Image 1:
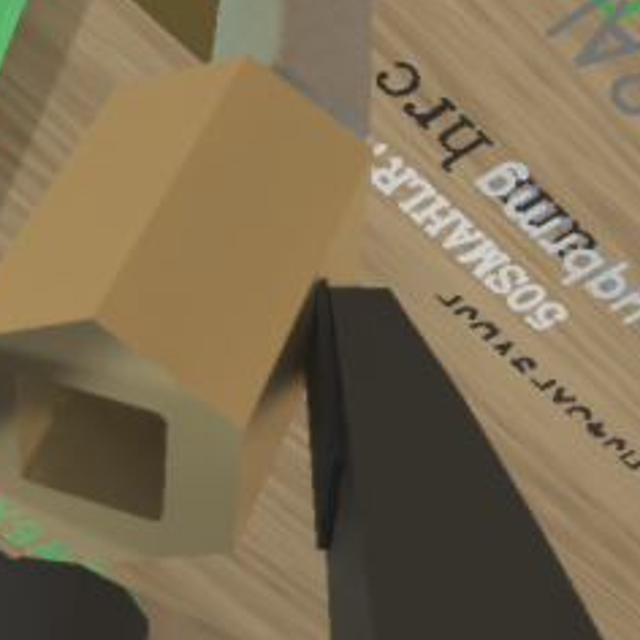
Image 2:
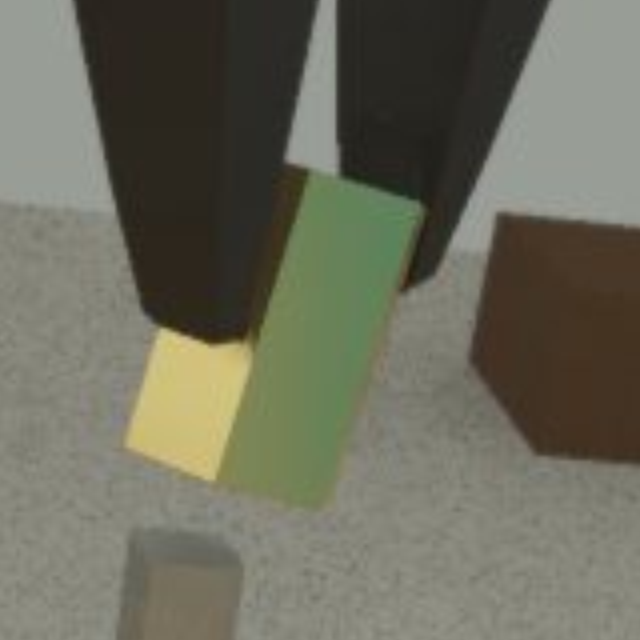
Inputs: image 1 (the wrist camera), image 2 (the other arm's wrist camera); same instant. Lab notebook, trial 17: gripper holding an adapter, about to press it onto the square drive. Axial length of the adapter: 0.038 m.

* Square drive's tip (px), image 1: (285,134)
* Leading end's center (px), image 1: (239,175)
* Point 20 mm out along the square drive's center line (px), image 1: (275,264)
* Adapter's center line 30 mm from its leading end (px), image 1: (127,380)
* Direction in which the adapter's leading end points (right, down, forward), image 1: [0.38, -0.58, 0.72]
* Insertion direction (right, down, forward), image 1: [0.13, -0.62, 0.77]
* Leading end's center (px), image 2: (230,475)
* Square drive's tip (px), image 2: (187,547)
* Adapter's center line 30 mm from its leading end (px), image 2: (302,243)
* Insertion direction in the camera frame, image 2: [-0.11, 0.91, 0.40]
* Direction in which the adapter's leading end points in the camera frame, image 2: [-0.28, 0.94, 0.21]
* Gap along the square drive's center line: 9.6 mm
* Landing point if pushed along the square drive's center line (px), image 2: (219,547)
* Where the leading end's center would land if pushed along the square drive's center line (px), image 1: (246,116)
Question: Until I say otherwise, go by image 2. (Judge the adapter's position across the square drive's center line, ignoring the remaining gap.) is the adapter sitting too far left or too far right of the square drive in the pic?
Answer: too far right
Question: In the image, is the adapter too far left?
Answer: No
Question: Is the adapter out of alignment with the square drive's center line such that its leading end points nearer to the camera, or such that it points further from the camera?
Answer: Nearer
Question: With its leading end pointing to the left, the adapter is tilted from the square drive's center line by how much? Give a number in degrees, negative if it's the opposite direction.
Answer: 8.9
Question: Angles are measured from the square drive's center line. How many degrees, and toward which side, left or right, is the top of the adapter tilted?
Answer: 8.9 degrees, right
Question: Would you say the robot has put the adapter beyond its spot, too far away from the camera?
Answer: Yes
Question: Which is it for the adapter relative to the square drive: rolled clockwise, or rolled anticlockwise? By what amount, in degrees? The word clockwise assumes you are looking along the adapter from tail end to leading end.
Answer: Anticlockwise, 35.6°
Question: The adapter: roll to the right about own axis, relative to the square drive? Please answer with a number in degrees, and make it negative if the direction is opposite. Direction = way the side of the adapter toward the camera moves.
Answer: 35.6
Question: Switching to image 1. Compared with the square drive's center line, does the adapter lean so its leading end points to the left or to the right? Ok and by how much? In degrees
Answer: Right, 14.8°
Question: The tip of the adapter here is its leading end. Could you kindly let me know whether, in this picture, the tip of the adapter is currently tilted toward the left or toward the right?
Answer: The tip is tilted toward the right.
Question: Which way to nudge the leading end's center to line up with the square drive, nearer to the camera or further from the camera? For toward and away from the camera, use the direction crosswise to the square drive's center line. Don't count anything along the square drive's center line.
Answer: Further
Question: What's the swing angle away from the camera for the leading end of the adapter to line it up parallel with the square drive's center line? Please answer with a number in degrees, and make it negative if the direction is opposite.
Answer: 0.5
